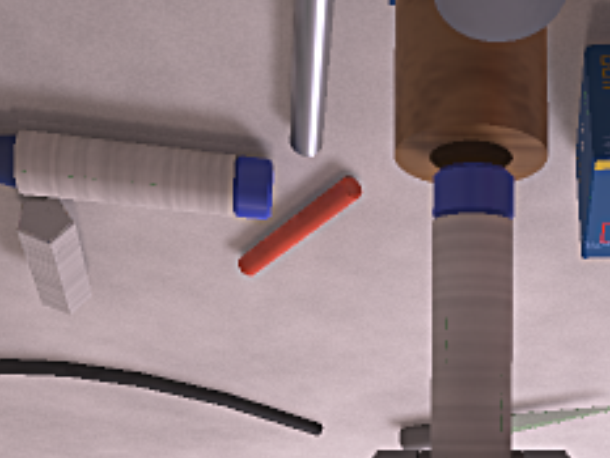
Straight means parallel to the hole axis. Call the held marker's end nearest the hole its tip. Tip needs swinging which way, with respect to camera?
Away from the camera.
